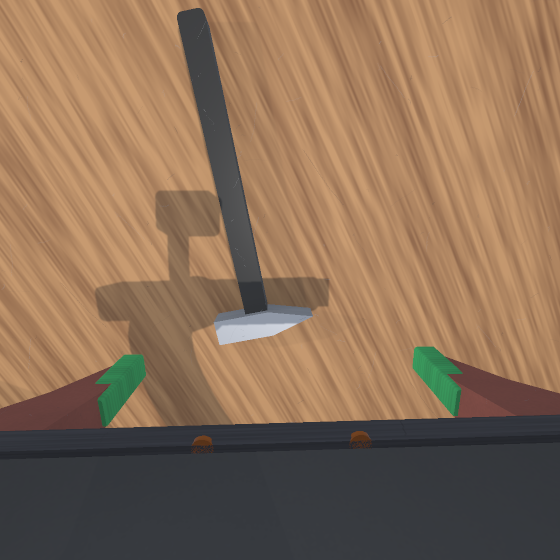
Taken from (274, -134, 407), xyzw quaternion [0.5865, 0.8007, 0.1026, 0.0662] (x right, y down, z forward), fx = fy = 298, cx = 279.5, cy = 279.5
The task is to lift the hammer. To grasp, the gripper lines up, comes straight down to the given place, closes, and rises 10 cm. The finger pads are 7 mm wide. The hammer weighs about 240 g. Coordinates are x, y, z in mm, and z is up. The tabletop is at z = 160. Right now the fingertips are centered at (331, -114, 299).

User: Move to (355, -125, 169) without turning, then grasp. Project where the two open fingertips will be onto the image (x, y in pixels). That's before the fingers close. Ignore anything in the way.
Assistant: (192, 305) and (319, 301)

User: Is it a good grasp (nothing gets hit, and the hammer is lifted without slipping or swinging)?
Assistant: Yes

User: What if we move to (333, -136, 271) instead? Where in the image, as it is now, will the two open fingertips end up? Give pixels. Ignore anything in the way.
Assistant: (125, 325) and (345, 319)

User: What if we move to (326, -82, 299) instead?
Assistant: (225, 375) and (488, 368)
